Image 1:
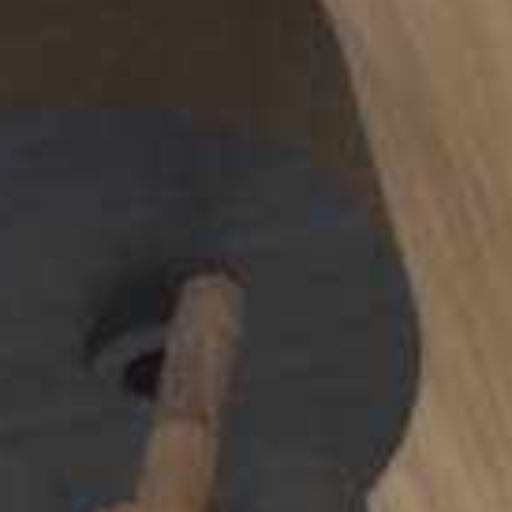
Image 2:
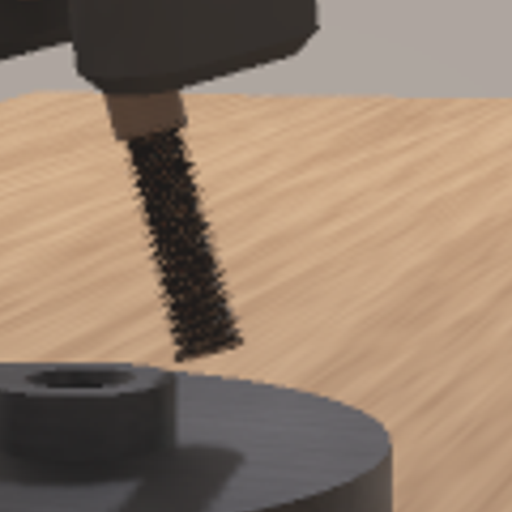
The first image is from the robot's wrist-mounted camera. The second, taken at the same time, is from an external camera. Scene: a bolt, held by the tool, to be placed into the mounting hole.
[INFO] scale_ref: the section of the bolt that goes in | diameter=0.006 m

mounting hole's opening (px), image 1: [162, 381]
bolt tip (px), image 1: [212, 299]
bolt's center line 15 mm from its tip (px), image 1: [187, 422]
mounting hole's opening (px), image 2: [80, 378]
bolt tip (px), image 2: [210, 353]
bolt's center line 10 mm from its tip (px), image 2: [177, 227]
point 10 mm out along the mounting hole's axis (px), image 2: [77, 247]
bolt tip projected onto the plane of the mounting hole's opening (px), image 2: [210, 363]
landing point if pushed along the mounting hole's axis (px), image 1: [211, 293]

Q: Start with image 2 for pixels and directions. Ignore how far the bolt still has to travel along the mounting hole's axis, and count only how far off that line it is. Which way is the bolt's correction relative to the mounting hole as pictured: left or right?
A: Left

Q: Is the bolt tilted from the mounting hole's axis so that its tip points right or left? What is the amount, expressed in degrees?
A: 14° right

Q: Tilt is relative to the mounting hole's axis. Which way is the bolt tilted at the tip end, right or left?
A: Right

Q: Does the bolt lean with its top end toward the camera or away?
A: away

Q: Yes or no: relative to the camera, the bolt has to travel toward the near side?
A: Yes

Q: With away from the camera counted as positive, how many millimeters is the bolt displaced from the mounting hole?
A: 5.4 mm

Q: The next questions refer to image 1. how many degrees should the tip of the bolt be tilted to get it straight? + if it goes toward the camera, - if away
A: -2°
